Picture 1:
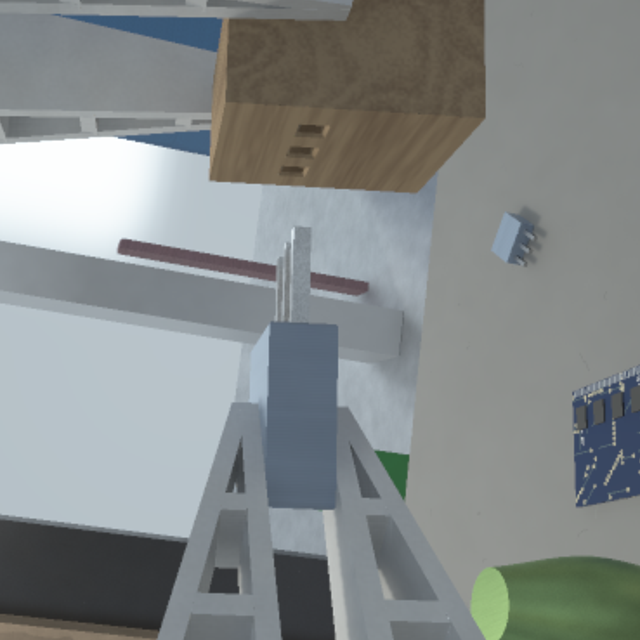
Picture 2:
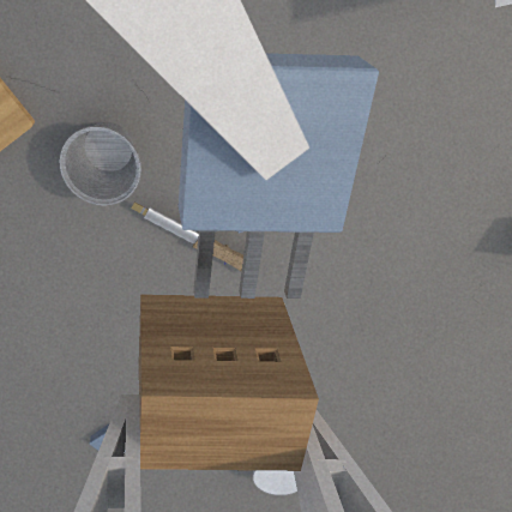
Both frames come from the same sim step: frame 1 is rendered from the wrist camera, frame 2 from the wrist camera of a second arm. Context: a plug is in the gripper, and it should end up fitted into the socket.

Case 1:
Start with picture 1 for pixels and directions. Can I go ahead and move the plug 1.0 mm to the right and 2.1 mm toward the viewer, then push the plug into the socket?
Yes. It's already straight, so go ahead.

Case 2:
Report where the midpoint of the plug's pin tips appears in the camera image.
[292, 244]

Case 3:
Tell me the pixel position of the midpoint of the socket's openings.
[302, 152]

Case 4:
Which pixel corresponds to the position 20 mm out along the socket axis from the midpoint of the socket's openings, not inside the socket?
[299, 286]

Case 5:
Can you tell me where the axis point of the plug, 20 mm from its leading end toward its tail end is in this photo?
[289, 380]

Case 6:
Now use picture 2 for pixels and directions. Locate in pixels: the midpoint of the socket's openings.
[225, 354]

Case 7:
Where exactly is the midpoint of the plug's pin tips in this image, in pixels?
[246, 294]

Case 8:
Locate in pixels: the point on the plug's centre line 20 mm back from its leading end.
[262, 183]

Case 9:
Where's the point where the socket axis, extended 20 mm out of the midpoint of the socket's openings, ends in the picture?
[237, 258]

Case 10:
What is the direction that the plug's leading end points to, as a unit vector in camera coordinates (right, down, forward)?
[-0.03, 0.80, 0.59]

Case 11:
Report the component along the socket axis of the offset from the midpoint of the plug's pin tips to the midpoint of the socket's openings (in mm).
13.3

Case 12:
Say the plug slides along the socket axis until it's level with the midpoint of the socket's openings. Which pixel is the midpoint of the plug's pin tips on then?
[237, 356]

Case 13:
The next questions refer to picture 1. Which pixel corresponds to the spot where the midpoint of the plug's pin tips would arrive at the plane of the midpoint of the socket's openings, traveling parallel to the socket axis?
[295, 157]
